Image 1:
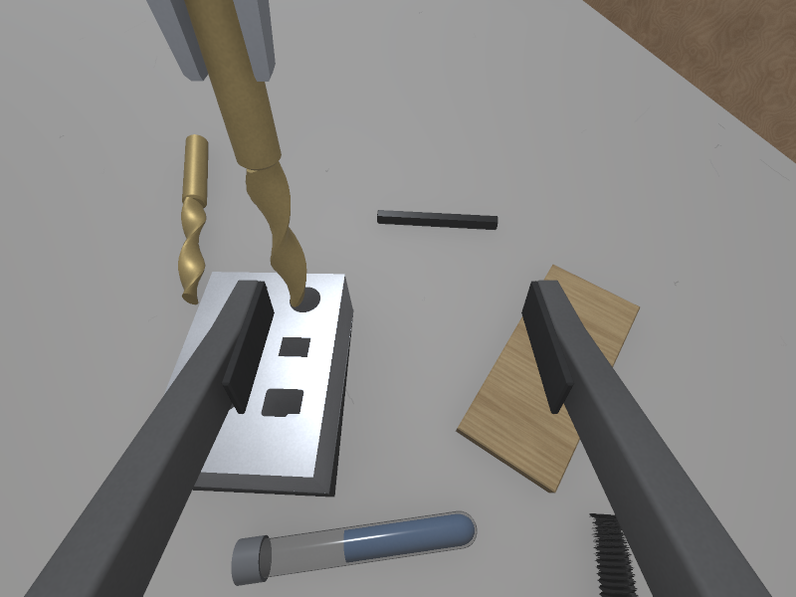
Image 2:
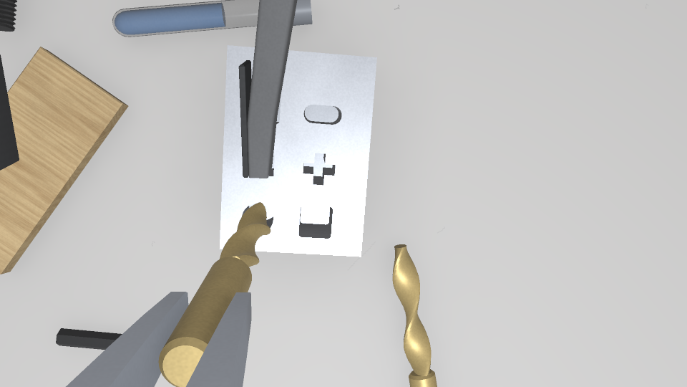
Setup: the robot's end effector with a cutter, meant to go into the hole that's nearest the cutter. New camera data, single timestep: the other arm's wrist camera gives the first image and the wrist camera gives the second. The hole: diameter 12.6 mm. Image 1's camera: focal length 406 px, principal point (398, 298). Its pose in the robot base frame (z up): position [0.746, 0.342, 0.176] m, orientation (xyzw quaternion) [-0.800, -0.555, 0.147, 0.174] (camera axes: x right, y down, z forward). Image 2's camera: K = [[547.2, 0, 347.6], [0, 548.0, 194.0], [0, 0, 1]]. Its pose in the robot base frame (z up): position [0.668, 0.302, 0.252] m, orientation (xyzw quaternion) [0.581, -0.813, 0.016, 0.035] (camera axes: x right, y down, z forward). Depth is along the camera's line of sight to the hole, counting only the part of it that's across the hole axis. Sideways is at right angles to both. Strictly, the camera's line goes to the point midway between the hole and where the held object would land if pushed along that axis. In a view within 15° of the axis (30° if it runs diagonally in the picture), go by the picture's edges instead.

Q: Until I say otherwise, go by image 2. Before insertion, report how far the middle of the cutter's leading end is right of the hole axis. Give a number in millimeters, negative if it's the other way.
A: 1.5
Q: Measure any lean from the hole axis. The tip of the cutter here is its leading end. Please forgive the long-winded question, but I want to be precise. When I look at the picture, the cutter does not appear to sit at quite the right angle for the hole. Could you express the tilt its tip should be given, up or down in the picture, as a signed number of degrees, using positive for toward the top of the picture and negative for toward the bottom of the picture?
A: -5°
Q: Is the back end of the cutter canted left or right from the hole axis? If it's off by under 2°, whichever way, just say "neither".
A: left
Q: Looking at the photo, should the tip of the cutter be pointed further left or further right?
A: It should be pointed further left.
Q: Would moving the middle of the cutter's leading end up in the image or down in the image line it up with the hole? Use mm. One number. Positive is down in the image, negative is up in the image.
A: 1.9
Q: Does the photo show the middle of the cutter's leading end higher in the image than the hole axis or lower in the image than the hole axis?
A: higher
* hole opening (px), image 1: (305, 299)
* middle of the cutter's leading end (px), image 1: (297, 295)
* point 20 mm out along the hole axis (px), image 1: (293, 268)
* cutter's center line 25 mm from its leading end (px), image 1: (284, 248)
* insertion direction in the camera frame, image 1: [0.03, 0.57, 0.82]
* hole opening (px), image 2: (257, 218)
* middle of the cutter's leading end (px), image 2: (259, 217)
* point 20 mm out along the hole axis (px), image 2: (252, 229)
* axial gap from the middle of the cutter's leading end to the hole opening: 5.9 mm
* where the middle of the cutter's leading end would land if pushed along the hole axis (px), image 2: (261, 214)
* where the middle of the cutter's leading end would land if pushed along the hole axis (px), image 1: (300, 303)
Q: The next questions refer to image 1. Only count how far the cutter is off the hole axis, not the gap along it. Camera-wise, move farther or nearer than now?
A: Farther
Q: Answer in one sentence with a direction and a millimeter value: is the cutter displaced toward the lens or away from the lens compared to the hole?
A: It is displaced 1.1 mm toward the lens.
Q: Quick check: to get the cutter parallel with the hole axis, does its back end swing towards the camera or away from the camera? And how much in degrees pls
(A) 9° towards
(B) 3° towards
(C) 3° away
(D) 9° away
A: B
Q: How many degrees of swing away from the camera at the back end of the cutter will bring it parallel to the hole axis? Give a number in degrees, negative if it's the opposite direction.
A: -3
